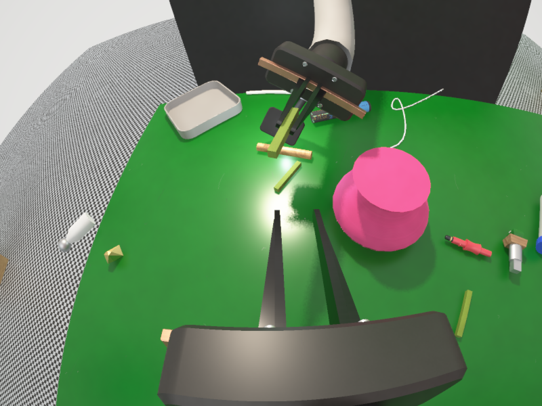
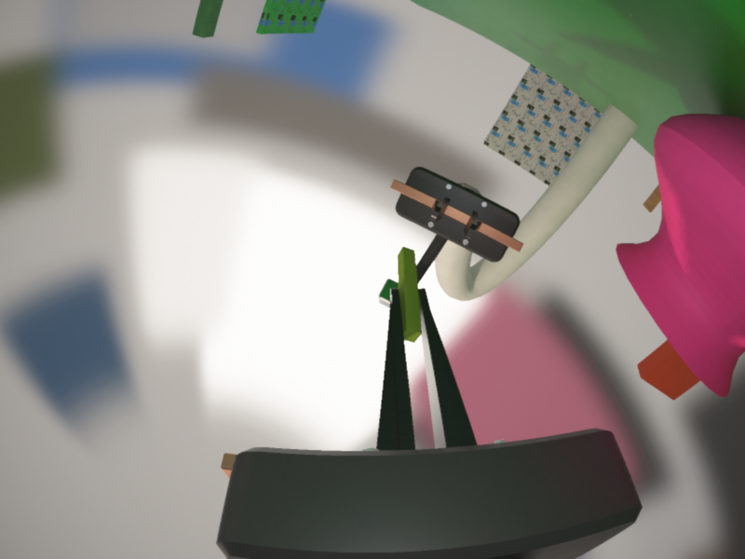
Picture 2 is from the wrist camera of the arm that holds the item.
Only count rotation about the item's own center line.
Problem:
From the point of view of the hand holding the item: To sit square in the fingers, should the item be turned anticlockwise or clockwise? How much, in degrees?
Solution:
Anticlockwise, 23°
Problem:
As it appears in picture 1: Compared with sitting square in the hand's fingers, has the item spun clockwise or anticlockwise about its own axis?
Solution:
Anticlockwise
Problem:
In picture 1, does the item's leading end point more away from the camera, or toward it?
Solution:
Toward
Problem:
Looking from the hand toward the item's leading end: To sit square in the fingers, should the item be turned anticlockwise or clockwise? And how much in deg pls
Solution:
Anticlockwise, 23°
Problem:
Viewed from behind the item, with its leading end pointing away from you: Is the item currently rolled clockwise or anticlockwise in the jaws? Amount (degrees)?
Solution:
Clockwise, 23°
